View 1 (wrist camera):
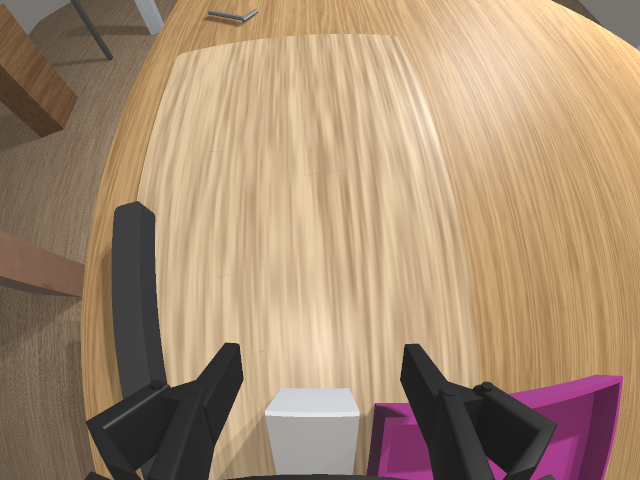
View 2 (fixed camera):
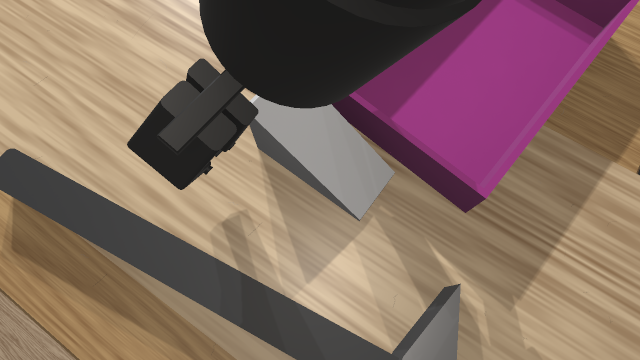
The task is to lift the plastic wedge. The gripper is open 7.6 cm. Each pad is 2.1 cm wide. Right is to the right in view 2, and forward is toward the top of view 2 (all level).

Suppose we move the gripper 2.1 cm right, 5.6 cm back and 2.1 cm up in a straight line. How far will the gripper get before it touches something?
About 1.8 cm
